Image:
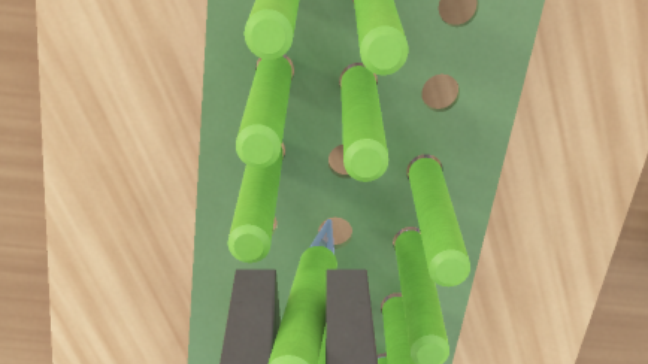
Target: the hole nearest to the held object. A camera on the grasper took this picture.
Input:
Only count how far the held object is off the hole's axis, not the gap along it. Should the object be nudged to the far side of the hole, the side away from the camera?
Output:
Yes
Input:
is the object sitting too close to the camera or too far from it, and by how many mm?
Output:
too close to the camera, 4.7 mm
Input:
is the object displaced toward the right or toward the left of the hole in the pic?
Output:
toward the left
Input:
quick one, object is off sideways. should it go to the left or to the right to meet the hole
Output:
to the right
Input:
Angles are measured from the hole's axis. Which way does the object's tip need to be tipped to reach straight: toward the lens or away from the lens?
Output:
Toward the lens, by 5°.
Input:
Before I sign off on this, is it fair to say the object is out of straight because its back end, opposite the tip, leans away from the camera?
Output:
No
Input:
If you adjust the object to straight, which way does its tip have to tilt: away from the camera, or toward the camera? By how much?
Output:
Toward the camera, 5 degrees
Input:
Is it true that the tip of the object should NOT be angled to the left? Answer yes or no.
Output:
no
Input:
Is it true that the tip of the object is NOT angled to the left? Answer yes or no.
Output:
yes
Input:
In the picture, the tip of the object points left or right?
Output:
right
